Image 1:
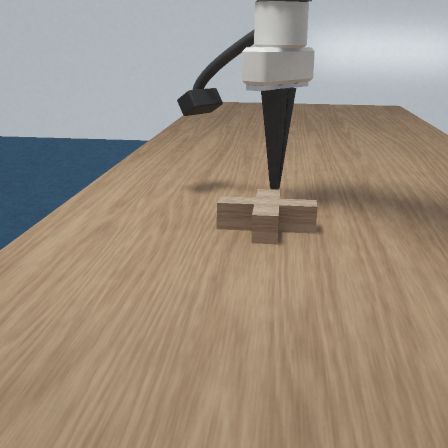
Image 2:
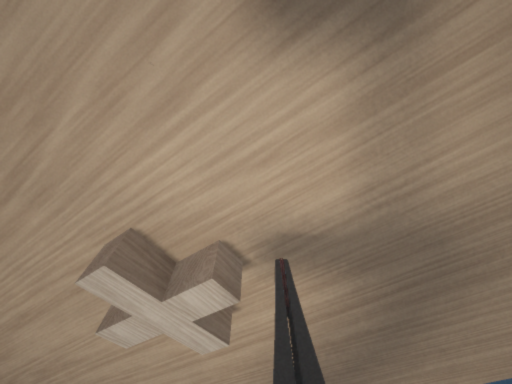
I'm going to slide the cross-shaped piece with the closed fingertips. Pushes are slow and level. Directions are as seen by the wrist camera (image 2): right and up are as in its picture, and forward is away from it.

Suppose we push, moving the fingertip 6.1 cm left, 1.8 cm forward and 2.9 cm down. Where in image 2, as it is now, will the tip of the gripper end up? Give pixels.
[184, 298]

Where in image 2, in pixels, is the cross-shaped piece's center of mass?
[170, 297]

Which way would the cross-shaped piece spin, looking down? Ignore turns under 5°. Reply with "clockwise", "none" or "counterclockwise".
none

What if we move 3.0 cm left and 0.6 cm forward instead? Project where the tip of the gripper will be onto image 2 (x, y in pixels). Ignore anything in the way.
[229, 260]

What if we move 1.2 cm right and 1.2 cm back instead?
[306, 271]
